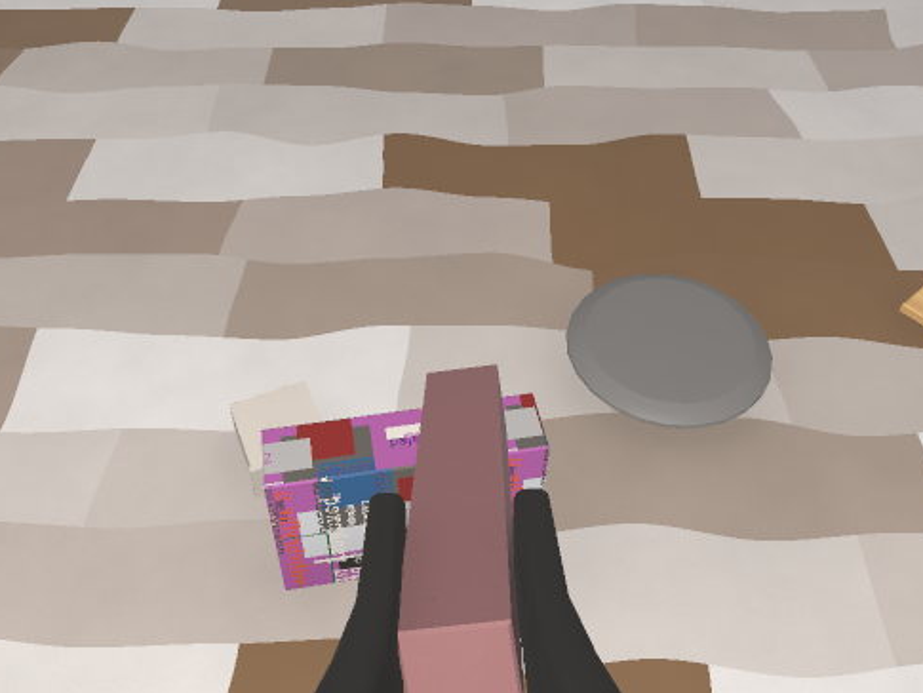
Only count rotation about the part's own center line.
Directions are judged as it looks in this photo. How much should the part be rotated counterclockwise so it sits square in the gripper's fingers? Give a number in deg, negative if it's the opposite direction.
-6
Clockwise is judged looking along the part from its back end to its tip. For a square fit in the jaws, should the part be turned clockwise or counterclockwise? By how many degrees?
clockwise, 6 deg
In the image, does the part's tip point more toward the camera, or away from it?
away
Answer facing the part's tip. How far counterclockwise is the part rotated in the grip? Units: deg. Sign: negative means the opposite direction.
-6
